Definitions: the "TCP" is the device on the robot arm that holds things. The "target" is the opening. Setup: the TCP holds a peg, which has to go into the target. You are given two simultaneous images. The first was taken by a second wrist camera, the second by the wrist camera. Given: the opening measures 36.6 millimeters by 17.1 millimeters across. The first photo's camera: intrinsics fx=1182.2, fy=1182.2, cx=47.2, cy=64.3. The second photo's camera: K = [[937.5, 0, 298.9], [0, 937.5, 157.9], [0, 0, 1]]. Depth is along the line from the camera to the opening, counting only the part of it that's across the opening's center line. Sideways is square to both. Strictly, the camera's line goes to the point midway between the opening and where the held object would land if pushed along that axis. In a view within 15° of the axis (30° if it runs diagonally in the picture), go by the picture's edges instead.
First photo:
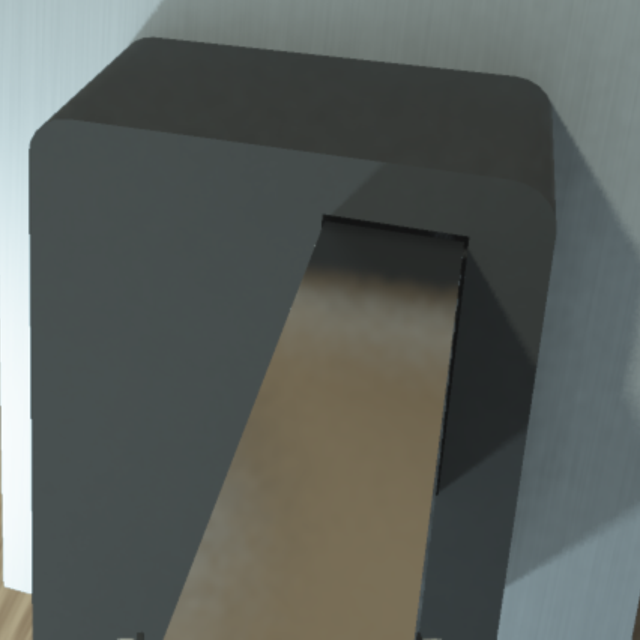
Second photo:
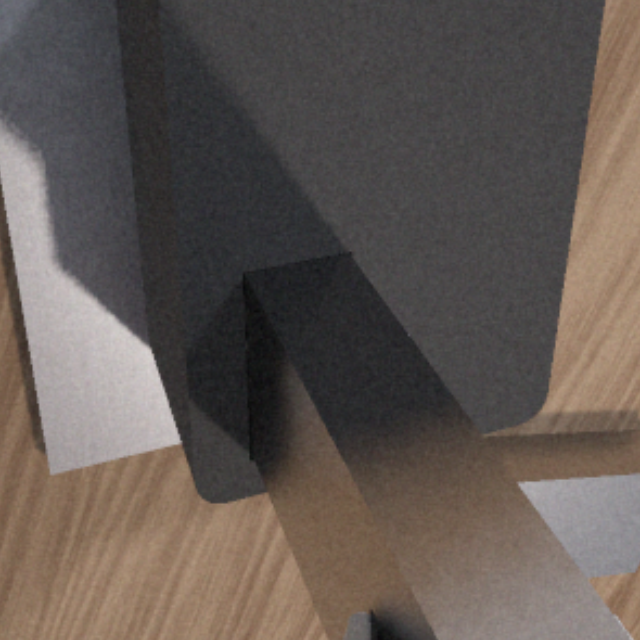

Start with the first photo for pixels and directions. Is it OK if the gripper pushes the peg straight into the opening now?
Yes. It's lined up and straight, so guide it straight in.
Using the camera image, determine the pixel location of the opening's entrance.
(381, 357)
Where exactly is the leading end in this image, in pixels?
(381, 360)
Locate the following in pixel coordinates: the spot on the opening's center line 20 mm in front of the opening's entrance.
(360, 450)
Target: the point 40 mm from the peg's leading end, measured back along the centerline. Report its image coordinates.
(332, 576)
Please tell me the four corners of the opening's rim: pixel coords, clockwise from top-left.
(322, 213), (469, 236), (438, 496), (302, 465)
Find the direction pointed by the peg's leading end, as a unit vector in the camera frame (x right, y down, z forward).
[0.37, -0.29, 0.88]
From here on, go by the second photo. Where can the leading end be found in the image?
(299, 359)
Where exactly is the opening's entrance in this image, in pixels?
(299, 360)
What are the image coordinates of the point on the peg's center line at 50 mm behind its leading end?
(446, 631)
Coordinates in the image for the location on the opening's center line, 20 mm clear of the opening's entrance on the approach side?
(346, 448)
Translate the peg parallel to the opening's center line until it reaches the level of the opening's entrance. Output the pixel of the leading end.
(298, 358)
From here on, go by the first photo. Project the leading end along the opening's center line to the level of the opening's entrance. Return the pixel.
(381, 360)
